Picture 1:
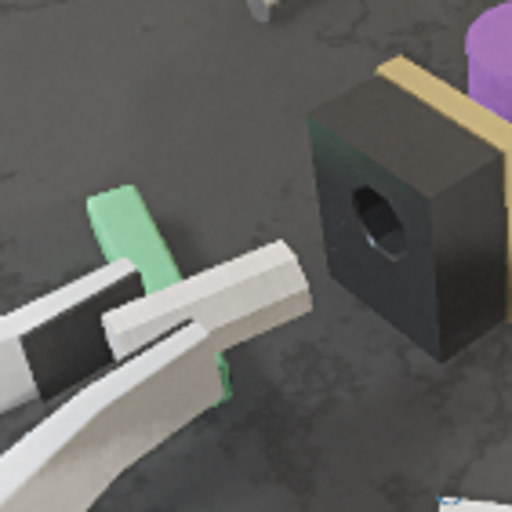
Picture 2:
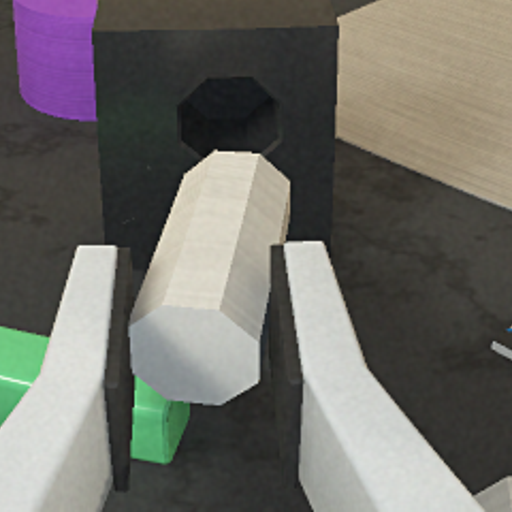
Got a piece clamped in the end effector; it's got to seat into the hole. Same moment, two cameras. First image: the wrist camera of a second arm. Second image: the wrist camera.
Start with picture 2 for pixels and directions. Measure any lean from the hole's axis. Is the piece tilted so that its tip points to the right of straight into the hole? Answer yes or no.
yes
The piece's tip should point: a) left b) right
a
